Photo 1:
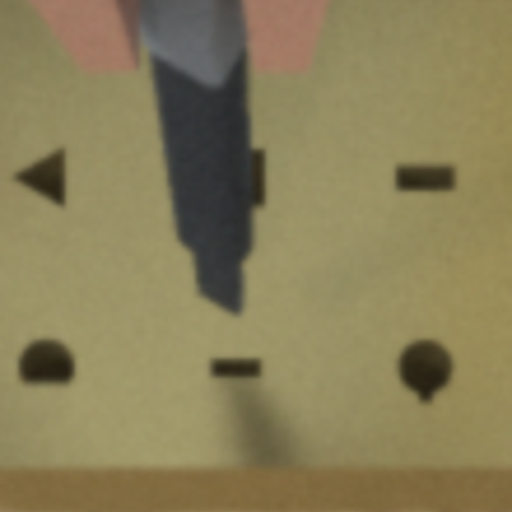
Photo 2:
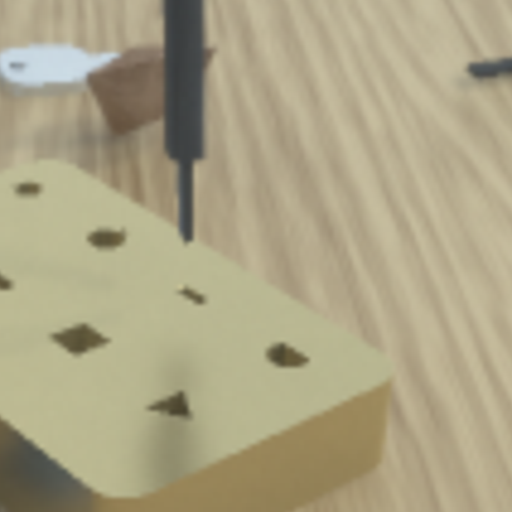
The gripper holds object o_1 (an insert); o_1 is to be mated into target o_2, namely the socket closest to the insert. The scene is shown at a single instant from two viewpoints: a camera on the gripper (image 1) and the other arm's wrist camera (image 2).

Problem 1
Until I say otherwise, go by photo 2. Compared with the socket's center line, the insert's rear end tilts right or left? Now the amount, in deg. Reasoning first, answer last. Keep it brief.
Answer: Tip at [185, 235]
30 mm back along its center line: [184, 46]
If it were straight, that would be at [193, 50]
The difference has a component of 9.0 px left
At about 7.0 px/mm, that's 9.0 / 7.0 = 1.3 mm
Its rear end leans asin(1.3 / 30) = 2° that way, so its tip points right
Final answer: left, 2°
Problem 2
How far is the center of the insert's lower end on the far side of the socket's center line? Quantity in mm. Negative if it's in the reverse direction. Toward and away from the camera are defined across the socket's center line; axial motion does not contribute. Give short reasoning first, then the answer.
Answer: Photo 2: tip at [185, 235], socket at [192, 294]
Photo 1: tip at [221, 300], socket at [236, 366]
Let g be the gap along the axis, d the offset away from photo 2's camera, and s the offset to the right in photo 2
s ≈ -1.4 mm
In photo 2 it looks 8.8 mm out along the axis: 0.86 g + 0.51 d = 8.8
In photo 1 it looks 6.7 mm out along the axis: 0.4 g - 0.74 d - 0.53 s = 6.7
Solving: g = 11.4 mm, d = -1.9 mm
Final answer: -1.9
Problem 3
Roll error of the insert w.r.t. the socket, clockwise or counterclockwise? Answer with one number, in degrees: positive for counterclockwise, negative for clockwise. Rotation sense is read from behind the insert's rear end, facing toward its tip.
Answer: -29
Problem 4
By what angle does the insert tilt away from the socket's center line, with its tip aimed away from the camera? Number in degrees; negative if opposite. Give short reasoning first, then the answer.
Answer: If it were straight, the insert would be seen about 61° from end-on
It's seen about 64° from end-on
Its rear end leans 64 - 61 = 3° farther from the camera, so its tip points closer to the camera
Final answer: -3
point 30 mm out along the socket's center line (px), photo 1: [204, 228]
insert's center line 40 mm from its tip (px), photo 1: [197, 49]
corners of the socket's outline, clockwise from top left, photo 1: [211, 357], [261, 357], [261, 376], [211, 376]
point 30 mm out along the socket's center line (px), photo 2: [200, 118]
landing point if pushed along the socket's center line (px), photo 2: [182, 299]
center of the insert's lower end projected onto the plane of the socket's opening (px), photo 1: [232, 347]
